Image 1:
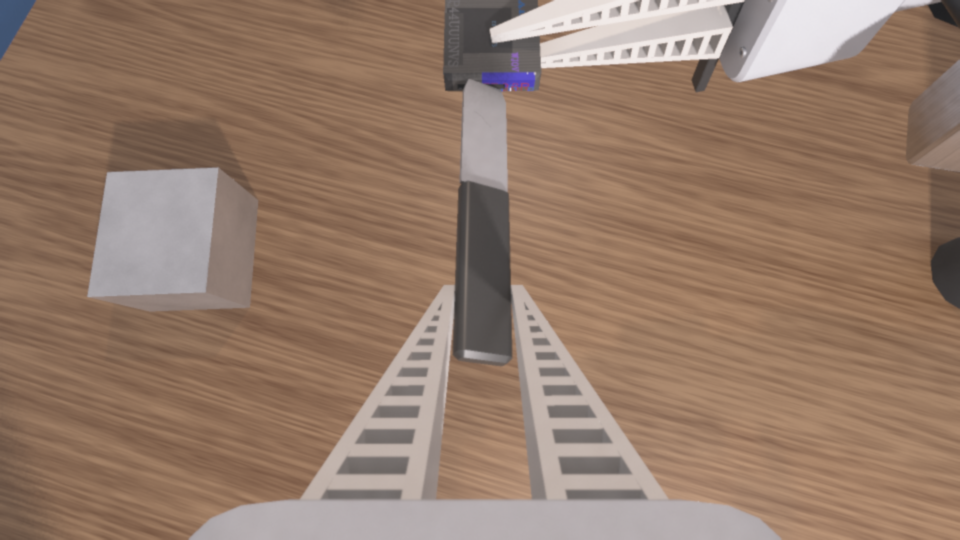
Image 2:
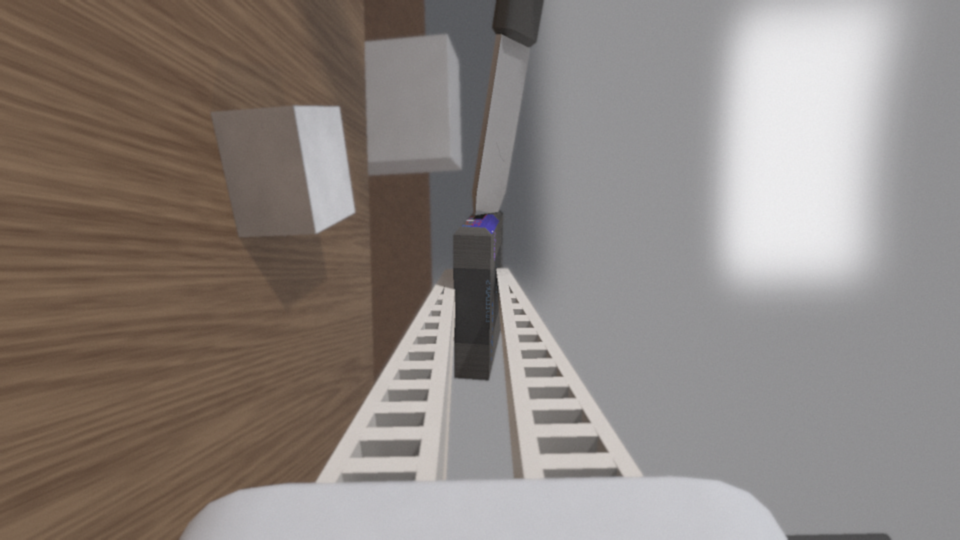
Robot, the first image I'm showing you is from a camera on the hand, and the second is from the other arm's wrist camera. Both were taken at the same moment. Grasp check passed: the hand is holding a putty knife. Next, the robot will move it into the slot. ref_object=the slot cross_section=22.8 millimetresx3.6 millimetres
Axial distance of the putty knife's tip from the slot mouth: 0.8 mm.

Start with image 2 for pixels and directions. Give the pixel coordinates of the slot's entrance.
x=481, y=214
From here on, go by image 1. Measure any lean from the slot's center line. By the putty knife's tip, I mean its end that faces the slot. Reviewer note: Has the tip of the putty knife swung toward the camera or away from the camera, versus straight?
The tip has swung 9° away from the camera.
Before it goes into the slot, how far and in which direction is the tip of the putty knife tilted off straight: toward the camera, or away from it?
9° away from the camera
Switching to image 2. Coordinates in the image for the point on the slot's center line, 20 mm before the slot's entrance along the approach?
x=482, y=160
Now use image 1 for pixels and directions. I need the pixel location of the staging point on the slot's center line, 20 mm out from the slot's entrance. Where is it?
x=481, y=122
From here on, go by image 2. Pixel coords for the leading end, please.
x=486, y=213
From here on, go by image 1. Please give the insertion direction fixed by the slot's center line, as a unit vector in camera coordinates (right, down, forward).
[0.00, -0.95, 0.31]
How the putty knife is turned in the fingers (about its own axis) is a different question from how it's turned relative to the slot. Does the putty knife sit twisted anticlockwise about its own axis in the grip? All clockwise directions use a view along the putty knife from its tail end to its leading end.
no
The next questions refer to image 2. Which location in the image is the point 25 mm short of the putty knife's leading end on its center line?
x=497, y=145
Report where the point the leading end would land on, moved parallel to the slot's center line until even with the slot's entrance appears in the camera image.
x=486, y=215
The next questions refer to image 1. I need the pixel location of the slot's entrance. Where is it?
x=481, y=86
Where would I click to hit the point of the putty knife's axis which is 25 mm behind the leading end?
x=484, y=125
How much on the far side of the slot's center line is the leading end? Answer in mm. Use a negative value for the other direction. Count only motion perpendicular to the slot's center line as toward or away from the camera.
-2
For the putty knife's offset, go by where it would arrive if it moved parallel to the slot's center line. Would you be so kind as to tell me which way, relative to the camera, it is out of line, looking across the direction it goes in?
Toward the camera
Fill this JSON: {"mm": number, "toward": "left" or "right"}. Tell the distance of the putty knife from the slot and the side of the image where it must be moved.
{"mm": 2, "toward": "left"}
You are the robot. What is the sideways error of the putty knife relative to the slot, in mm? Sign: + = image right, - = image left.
+2 mm
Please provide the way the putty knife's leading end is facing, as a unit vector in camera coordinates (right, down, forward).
[0.01, -0.89, 0.45]
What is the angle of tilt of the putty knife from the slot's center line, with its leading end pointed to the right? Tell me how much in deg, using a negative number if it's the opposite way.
1
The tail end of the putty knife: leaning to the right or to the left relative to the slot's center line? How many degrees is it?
left, 1°
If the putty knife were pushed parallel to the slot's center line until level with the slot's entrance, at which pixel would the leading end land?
x=484, y=83
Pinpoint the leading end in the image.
x=484, y=85
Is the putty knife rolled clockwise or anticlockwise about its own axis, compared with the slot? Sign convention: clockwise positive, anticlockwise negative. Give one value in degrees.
24
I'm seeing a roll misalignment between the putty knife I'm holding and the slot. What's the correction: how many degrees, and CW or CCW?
24° CCW
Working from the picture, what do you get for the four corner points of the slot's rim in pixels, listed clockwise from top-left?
x=457, y=84, x=505, y=83, x=504, y=88, x=457, y=89
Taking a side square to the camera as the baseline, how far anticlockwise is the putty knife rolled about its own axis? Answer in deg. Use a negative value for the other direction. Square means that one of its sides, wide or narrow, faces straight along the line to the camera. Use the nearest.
-24
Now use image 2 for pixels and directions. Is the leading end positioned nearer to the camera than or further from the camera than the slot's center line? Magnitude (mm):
nearer, 2 mm
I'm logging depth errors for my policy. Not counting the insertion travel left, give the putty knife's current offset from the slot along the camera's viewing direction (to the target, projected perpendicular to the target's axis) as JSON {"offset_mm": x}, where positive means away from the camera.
{"offset_mm": -2}
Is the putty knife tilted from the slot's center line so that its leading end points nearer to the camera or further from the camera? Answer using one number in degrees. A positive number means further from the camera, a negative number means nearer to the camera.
1
